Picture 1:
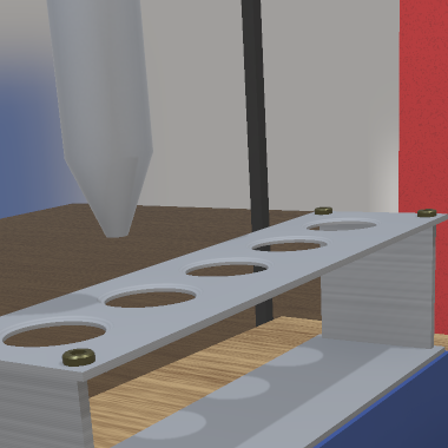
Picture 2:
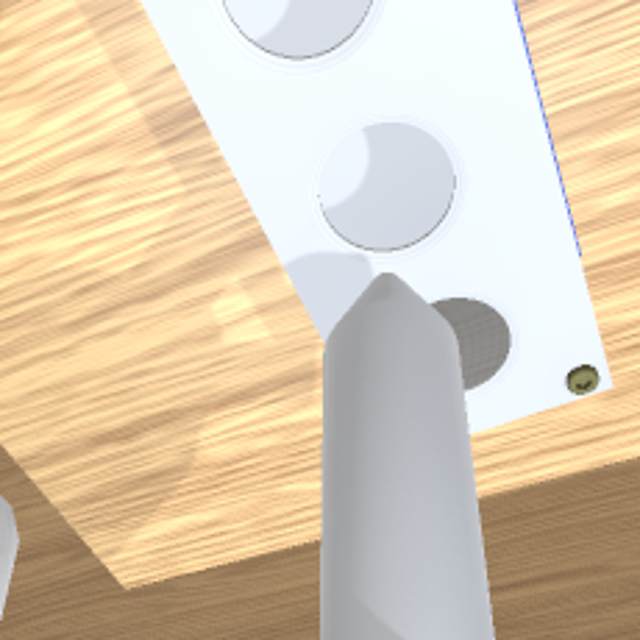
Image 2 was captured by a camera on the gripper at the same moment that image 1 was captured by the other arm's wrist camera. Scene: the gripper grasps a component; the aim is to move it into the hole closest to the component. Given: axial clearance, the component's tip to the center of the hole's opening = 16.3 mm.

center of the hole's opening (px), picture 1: (149, 294)
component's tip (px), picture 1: (117, 235)
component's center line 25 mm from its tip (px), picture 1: (106, 132)
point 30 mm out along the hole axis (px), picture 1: (140, 176)
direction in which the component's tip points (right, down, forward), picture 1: [0.08, 0.94, 0.32]
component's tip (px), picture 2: (386, 286)
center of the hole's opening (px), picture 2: (386, 193)
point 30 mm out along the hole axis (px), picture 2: (396, 294)
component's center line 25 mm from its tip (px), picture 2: (391, 380)
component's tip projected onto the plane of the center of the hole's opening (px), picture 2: (382, 233)
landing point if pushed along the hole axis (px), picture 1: (123, 299)
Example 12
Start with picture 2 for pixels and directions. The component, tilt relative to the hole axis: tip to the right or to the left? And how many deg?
1.1 degrees right
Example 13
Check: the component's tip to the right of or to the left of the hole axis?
left
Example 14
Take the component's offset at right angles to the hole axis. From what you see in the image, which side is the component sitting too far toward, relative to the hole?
The left
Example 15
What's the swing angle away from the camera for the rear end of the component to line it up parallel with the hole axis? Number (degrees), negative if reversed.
0.2
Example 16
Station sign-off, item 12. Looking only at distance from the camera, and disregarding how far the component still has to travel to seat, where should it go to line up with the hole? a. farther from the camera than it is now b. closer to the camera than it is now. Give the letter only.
b
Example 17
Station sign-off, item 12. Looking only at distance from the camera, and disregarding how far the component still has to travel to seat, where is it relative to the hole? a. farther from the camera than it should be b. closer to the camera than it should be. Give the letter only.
a
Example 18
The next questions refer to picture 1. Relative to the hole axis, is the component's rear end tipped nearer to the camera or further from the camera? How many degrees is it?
1.0 degrees further
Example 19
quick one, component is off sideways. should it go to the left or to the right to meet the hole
to the right
